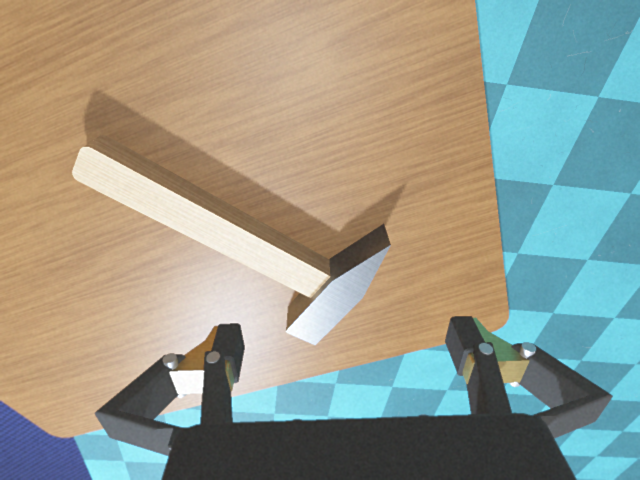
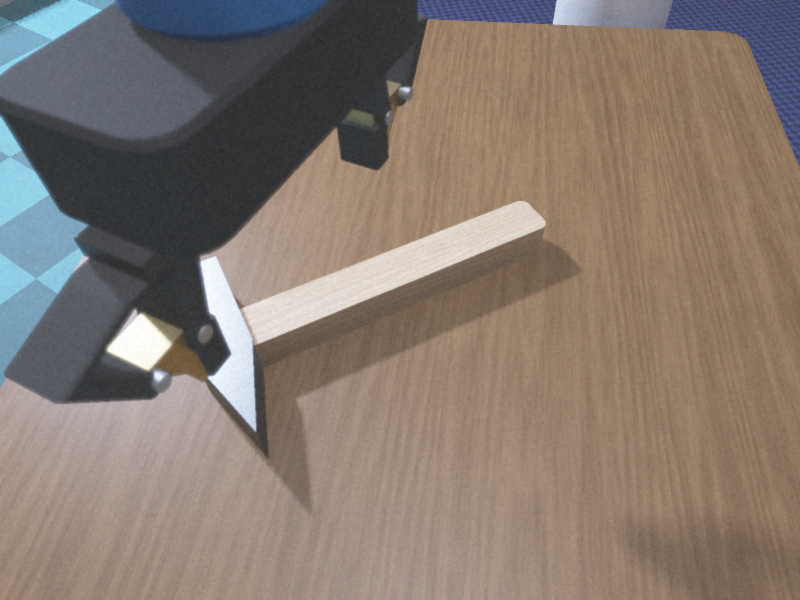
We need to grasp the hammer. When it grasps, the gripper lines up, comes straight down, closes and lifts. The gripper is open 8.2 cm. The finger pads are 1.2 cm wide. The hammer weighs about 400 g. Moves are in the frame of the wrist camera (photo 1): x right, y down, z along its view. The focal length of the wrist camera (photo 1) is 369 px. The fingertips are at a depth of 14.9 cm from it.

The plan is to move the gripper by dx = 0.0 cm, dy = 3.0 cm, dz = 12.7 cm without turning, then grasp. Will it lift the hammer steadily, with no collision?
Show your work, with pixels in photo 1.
Open fingertips: (278, 332) and (388, 328)
Their height above the table: 1.1 cm
Way in: clear.
The fingers overlap it by 1.4 cm from their tips.
They meet a corner or a slope.
That's too steep for friction to hold.
Answer: No.
